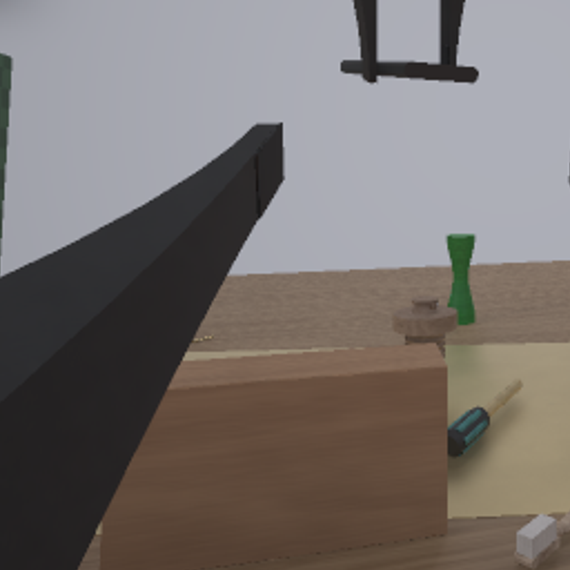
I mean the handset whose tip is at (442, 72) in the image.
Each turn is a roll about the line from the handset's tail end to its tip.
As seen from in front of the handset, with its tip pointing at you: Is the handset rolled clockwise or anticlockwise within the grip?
Clockwise
